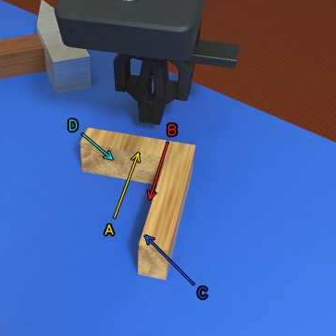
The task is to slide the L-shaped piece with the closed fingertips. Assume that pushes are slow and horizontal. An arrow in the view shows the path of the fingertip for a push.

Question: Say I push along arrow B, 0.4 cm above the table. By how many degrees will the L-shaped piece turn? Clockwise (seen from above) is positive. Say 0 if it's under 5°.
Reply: 0
